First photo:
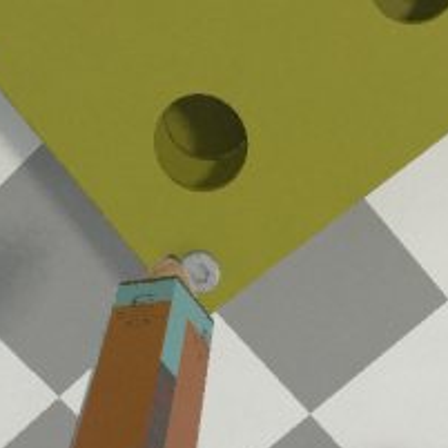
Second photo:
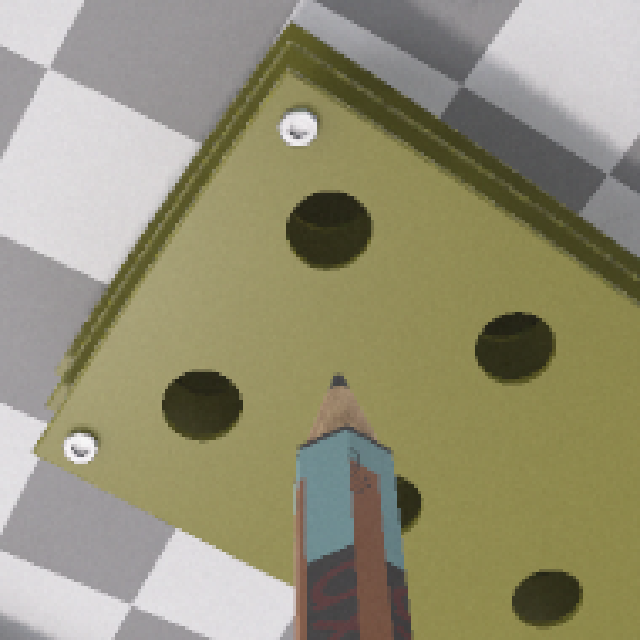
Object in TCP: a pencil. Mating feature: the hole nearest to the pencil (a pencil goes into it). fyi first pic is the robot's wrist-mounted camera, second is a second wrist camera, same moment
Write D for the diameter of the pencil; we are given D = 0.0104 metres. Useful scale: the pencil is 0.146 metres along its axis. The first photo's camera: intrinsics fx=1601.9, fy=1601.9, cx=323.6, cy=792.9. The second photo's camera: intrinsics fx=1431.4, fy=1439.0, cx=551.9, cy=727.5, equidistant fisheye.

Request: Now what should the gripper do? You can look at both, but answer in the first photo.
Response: It's lined up and straight, so guide it straight in.
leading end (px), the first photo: x=172, y=258
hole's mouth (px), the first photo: x=200, y=143
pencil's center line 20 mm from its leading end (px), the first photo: x=157, y=331
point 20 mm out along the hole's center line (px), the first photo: x=189, y=192
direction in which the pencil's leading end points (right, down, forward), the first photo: [-0.01, -0.60, 0.80]
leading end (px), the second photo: x=338, y=378
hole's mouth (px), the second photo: x=329, y=230
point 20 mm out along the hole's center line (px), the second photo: x=332, y=292
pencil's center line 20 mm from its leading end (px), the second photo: x=343, y=476
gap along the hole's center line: 42.4 mm
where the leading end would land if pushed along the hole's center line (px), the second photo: x=331, y=230
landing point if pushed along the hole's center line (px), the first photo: x=198, y=144
